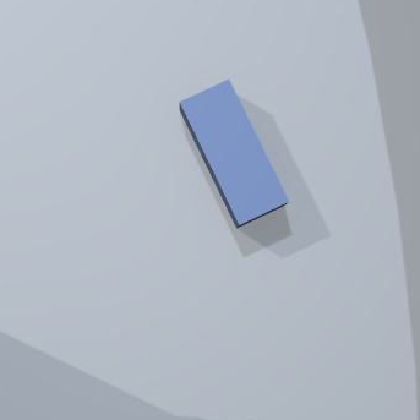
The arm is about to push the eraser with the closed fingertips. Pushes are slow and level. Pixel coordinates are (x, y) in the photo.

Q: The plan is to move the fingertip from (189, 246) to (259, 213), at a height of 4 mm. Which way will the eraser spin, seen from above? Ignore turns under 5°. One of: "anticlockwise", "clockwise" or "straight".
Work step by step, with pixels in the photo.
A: In the photo, it goes mostly right.
The center of mass is at (232, 154).
The push's line passes below the center of mass.
Pushing right, below the center of mass, turns it counterclockwise.
Answer: anticlockwise
